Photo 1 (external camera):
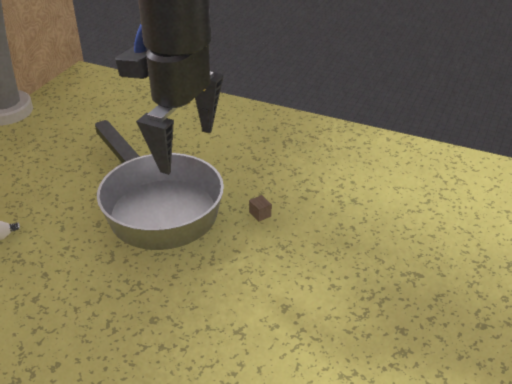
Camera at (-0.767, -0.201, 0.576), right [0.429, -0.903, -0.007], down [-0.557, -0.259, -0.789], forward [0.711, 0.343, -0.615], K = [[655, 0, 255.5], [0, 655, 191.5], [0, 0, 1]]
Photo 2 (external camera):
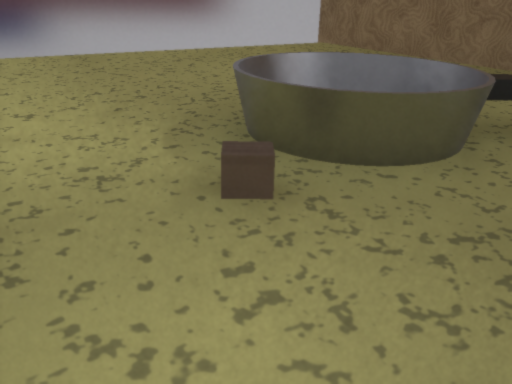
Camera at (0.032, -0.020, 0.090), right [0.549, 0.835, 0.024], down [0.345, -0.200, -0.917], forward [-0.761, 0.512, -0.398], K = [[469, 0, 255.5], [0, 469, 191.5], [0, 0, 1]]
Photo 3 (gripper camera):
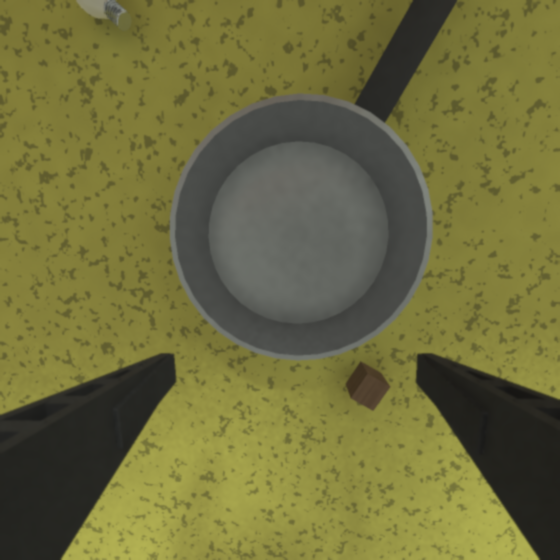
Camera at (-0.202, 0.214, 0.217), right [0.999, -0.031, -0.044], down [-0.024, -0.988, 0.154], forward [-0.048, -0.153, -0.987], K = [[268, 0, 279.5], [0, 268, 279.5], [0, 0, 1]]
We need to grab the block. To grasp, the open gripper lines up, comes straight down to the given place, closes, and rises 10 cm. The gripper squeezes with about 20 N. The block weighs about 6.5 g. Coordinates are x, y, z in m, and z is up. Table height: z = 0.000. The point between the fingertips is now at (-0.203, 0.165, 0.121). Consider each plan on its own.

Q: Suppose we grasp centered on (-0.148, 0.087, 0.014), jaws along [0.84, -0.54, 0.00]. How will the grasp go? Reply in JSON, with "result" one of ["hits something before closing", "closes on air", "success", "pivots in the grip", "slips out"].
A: {"result": "success"}

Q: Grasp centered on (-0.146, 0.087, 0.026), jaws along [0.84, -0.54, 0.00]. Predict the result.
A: The fingers miss it, and close on air.

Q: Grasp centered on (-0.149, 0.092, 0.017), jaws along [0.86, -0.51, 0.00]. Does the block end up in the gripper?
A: Yes
